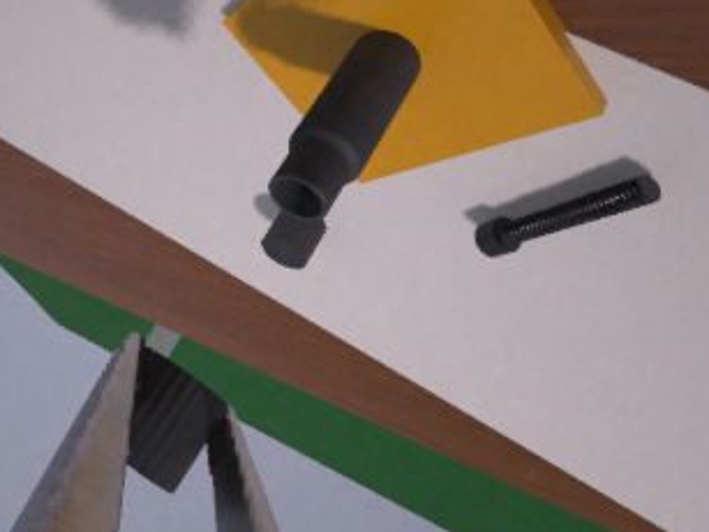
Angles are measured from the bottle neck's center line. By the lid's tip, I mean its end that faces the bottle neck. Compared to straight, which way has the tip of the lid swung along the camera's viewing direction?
Toward the camera
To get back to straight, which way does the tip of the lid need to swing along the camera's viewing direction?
Away from the camera
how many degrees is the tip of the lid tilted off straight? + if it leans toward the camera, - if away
+7°
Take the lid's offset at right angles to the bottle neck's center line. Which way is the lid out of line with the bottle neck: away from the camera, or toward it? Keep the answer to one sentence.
It is out of line away from the camera.
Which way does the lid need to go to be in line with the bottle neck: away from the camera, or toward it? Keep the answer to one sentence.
It needs to go toward the camera.
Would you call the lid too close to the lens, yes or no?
No
